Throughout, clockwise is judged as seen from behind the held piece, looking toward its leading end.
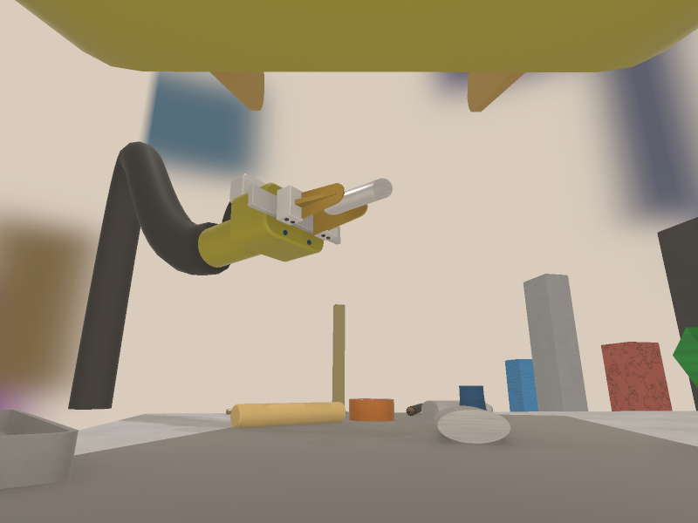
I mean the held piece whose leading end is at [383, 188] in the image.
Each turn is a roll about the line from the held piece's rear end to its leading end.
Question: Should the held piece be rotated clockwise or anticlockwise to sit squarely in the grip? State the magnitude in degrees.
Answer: Anticlockwise, 29 degrees
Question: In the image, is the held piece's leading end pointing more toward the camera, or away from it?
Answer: Toward
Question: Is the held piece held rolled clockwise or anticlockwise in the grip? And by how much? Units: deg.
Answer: Clockwise, 29 degrees
